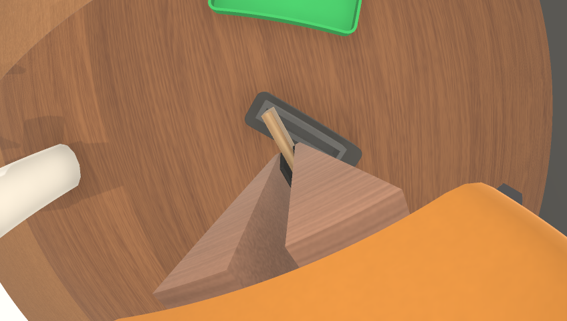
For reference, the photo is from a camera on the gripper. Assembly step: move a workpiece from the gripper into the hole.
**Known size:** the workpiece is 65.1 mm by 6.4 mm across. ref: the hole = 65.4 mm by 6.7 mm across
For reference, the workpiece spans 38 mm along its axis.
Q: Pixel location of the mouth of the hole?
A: [302, 133]
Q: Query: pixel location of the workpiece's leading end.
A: [291, 147]
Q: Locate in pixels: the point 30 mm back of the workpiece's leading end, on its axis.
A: [292, 158]
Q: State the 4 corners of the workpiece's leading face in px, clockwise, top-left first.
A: [265, 111], [273, 106], [314, 182], [307, 186]
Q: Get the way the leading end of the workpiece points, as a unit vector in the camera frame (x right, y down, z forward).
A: [0.00, -0.27, 0.96]
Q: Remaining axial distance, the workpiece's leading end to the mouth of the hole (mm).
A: Hard to tell when looking along the axis: about 0 to 17 mm. A look from the side would settle it.
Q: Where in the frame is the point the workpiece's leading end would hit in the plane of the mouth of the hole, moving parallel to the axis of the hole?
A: [291, 145]
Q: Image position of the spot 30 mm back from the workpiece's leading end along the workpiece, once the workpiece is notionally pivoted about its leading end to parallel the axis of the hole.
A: [292, 159]
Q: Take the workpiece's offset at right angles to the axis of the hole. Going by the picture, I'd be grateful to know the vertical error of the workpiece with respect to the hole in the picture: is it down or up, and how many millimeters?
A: Down, 9.1 mm
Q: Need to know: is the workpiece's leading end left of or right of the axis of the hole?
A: Left
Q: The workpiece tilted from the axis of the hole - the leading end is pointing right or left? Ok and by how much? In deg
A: 0.0°
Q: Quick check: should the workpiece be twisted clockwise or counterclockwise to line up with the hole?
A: counterclockwise
